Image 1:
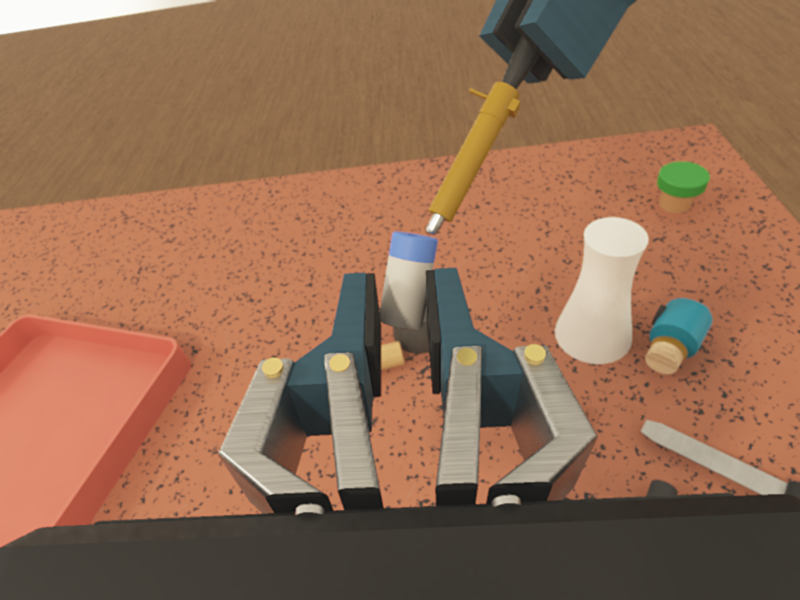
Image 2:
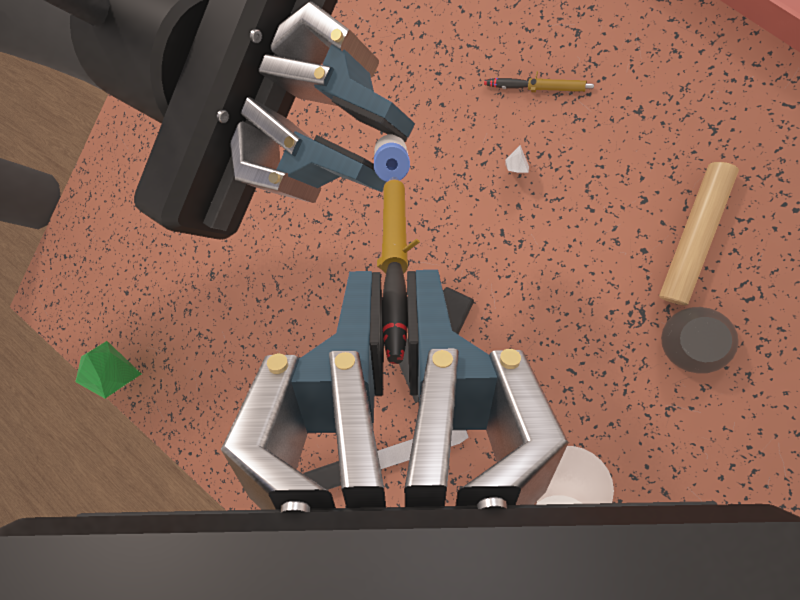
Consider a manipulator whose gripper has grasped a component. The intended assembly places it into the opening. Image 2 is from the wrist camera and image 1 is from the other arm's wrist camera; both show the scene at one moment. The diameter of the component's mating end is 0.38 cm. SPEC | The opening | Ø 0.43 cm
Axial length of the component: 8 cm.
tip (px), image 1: (430, 233)
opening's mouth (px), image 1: (415, 235)
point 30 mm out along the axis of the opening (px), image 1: (434, 125)
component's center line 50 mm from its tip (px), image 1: (513, 77)
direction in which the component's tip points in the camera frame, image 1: [-0.47, 0.88, 0.05]
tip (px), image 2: (394, 179)
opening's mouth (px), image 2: (391, 164)
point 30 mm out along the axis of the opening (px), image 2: (394, 185)
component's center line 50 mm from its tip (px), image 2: (394, 276)
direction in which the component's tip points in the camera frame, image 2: [-0.01, -0.73, 0.68]
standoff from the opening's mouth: 1.1 mm
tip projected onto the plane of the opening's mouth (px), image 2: (394, 179)
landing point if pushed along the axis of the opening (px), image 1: (430, 237)

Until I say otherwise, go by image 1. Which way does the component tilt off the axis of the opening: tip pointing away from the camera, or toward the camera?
toward

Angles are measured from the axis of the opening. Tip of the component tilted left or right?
Left

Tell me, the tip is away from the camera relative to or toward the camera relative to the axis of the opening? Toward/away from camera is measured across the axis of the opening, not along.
away
